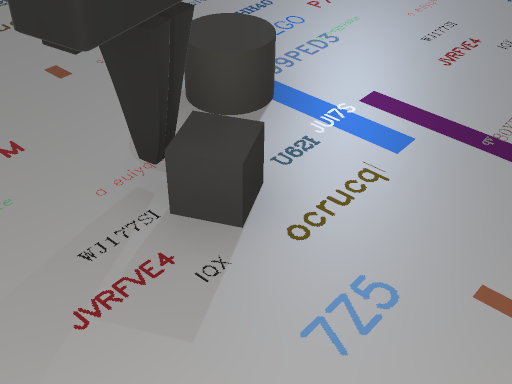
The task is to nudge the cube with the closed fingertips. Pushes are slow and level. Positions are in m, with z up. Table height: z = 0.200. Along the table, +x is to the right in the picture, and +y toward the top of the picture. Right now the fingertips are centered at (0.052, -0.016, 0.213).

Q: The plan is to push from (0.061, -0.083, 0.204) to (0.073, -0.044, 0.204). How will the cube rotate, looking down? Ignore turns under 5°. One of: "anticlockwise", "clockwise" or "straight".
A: clockwise
